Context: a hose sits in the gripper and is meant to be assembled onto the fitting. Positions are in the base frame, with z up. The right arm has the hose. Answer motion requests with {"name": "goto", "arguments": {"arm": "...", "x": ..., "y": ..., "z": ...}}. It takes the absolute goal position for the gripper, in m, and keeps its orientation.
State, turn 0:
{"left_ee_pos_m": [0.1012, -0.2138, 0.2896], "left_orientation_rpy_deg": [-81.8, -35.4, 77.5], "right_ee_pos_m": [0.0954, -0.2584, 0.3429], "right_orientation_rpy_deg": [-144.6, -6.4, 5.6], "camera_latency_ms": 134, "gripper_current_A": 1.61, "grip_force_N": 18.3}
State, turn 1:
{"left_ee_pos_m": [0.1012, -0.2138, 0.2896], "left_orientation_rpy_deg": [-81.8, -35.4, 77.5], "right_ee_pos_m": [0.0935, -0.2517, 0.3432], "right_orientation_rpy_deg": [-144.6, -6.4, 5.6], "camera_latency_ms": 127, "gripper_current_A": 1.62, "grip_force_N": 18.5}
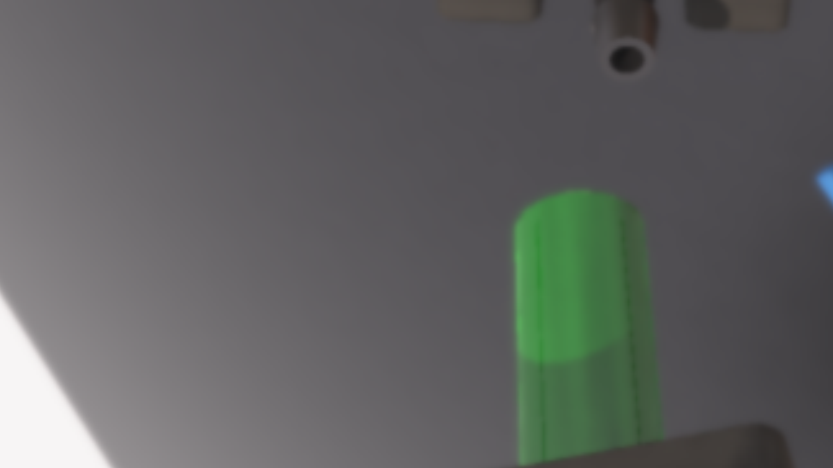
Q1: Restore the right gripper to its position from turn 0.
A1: {"name": "goto", "arguments": {"arm": "right", "x": 0.0954, "y": -0.2584, "z": 0.3429}}
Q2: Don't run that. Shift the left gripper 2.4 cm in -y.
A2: {"name": "goto", "arguments": {"arm": "left", "x": 0.1012, "y": -0.2378, "z": 0.2896}}
